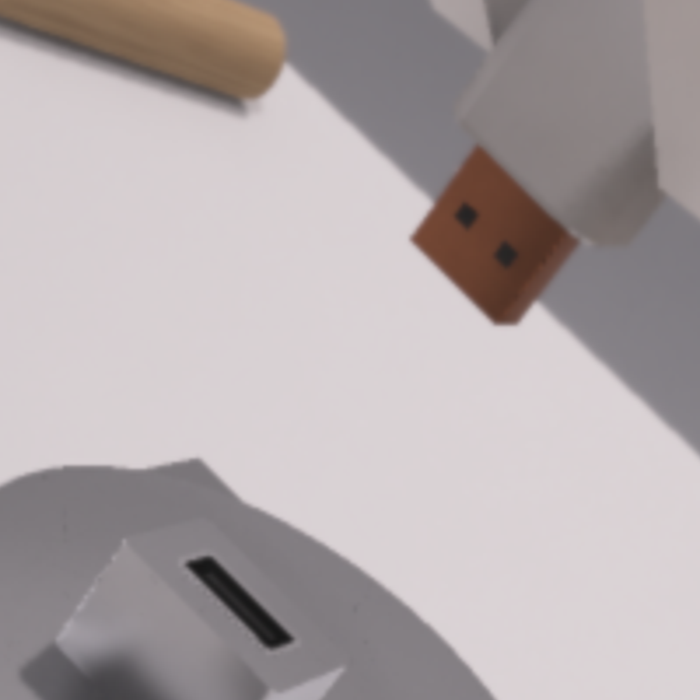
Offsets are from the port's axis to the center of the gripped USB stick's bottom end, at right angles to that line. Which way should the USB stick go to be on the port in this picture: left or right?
right
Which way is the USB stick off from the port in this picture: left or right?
left
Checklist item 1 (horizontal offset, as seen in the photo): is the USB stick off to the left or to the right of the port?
Left
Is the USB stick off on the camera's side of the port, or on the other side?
the other side
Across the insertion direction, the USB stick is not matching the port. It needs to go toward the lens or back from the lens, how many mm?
Toward the lens, 1.5 mm.
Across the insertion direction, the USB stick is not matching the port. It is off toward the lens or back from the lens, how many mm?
Back from the lens, 1.5 mm.
